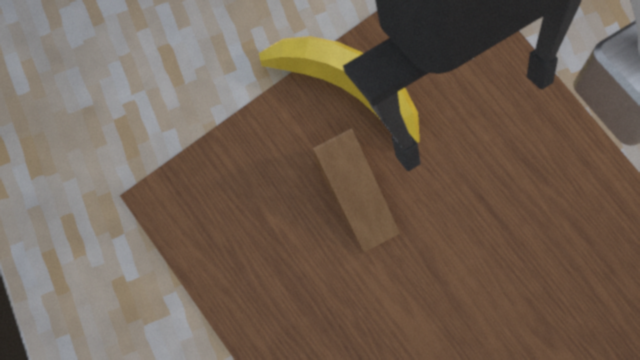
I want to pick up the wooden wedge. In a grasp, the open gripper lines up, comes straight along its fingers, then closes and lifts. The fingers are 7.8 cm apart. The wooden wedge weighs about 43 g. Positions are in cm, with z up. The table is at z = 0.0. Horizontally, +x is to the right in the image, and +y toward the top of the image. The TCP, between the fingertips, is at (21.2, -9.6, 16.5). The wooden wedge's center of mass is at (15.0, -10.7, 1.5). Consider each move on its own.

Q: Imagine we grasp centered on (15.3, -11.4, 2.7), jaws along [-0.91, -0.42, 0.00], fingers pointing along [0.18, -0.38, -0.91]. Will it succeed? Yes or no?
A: Yes

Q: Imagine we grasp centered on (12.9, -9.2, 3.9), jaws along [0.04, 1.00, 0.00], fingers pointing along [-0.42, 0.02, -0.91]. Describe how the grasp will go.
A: It slips out of the fingers as they lift.

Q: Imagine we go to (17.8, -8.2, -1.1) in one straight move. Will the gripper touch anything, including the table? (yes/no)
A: yes
